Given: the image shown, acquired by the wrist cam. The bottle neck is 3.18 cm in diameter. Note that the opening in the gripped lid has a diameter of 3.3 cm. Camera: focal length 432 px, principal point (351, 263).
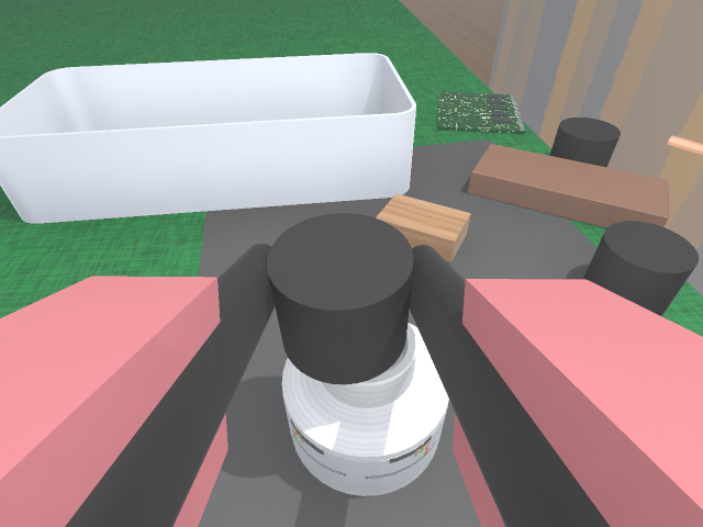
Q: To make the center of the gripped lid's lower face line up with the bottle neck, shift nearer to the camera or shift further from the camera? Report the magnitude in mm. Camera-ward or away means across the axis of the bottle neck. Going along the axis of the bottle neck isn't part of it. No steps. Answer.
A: Further, 0.7 mm
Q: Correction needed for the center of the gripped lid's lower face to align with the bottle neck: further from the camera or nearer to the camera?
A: Further
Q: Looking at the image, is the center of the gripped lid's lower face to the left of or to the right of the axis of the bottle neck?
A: Left
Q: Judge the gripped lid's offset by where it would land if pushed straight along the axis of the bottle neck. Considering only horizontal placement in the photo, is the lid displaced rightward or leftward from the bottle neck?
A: It's displaced leftward.
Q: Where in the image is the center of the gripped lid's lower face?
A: (344, 331)
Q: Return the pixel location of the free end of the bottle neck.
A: (366, 340)
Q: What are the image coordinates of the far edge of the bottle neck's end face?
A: (365, 305)
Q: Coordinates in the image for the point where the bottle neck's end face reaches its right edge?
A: (414, 340)
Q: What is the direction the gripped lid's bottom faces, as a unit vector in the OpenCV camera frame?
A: [0.03, 0.74, 0.67]
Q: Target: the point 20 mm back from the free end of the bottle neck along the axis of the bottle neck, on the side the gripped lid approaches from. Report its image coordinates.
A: (366, 295)
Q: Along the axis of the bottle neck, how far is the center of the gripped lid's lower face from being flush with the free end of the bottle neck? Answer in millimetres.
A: 5.6 mm
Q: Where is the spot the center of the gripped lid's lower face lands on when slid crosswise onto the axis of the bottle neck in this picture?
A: (366, 329)
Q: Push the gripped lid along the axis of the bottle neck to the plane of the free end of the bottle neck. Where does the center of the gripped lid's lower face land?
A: (344, 342)
